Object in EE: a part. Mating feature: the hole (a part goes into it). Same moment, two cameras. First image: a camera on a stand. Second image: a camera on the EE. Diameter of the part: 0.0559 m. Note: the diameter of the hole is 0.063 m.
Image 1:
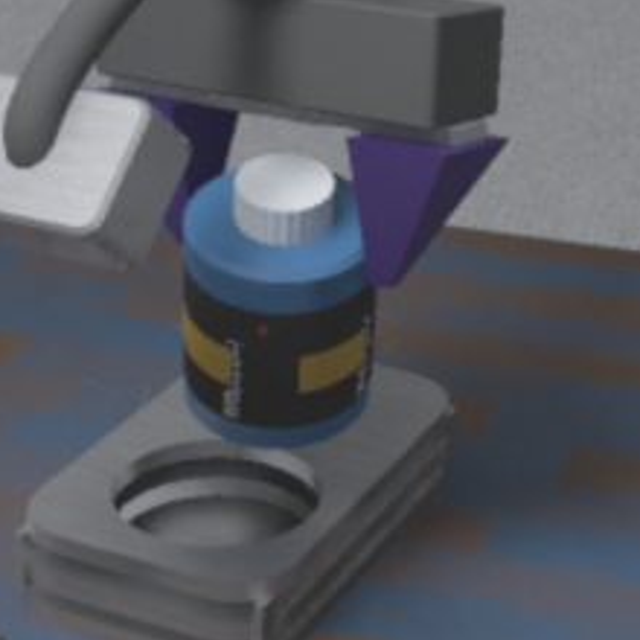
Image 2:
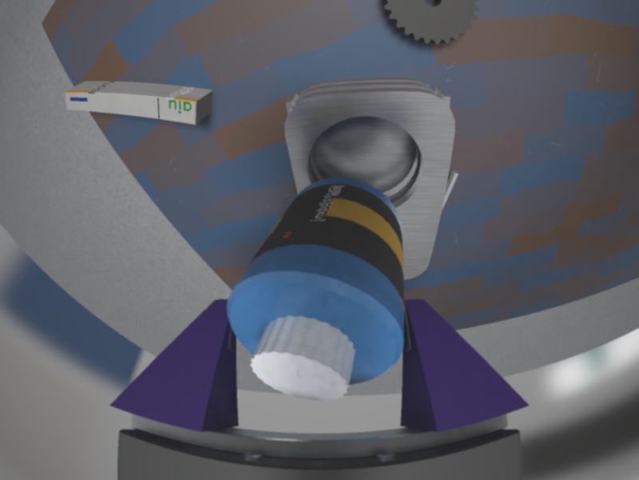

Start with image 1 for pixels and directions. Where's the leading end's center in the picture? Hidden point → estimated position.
(277, 390)
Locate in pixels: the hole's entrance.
(217, 490)
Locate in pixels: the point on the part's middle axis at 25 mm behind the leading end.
(279, 327)
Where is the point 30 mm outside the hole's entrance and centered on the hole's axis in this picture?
(220, 403)
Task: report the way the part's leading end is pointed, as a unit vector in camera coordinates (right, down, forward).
[-0.12, 0.82, 0.56]
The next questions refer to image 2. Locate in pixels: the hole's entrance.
(365, 171)
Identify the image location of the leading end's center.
(343, 230)
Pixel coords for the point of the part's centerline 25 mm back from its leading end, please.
(334, 262)
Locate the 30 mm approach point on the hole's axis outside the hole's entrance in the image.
(367, 206)
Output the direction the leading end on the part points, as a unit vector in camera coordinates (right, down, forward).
[0.22, -0.55, 0.81]
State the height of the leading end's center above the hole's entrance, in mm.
31.2
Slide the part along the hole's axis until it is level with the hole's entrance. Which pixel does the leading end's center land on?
(345, 192)
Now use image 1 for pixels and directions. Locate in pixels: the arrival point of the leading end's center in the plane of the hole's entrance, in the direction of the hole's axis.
(273, 480)
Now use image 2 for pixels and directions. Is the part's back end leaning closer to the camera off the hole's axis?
Yes
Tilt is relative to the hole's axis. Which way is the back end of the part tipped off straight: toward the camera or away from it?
The back end is tipped toward the camera.
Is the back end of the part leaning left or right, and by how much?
Left, 6°
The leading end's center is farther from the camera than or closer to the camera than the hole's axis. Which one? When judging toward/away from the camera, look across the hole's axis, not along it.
Farther
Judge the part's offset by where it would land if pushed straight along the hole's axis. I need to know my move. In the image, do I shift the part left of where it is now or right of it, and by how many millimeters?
Right of it, 11.1 mm
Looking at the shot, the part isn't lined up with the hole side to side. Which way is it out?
Left
